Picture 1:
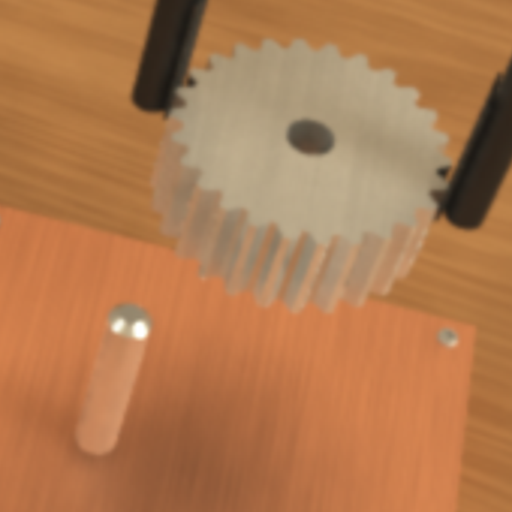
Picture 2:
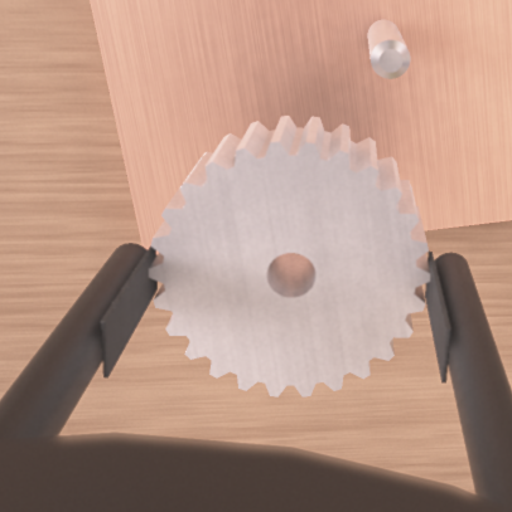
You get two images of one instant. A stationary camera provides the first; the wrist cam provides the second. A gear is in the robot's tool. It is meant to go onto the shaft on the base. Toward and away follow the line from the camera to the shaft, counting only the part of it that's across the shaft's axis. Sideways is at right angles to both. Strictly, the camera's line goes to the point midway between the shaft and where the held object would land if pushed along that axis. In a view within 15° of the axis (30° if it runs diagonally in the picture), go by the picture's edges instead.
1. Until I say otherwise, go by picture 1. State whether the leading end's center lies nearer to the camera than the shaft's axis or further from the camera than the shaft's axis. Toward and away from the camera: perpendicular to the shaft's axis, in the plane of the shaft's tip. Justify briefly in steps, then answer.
Leading end at (285, 207), shaft at (131, 314)
Gap along the axis ≈ 1.2 mm
Pushed straight on, it lands at (283, 211)
Its miss has a component of 144.0 px further from the camera
Scale that way ≈ 4.03 px/mm
Offset = 144.0 / 4.03 = 35.7 mm
So: further
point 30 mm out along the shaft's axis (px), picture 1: (163, 207)
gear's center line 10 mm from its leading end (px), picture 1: (297, 172)
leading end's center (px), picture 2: (299, 234)
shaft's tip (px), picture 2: (390, 60)
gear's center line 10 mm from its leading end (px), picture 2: (295, 254)
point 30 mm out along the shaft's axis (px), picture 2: (399, 90)
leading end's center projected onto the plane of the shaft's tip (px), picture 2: (299, 232)
